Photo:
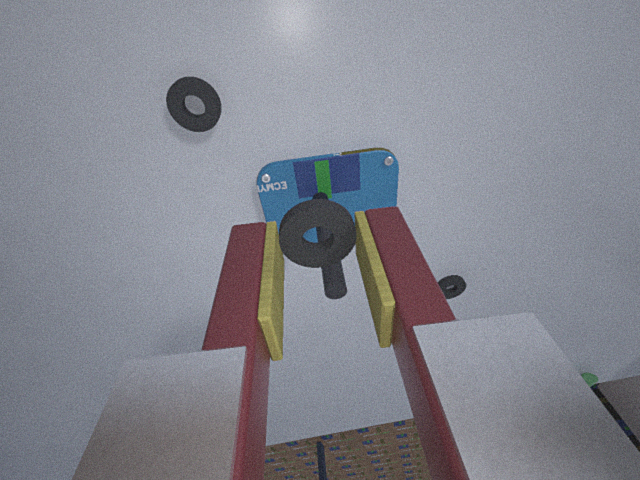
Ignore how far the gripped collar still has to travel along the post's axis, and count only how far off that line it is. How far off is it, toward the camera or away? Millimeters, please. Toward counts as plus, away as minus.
+33 mm

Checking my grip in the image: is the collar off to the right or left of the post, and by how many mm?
Left, 3 mm

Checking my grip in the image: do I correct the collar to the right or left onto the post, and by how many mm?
Right, 3 mm
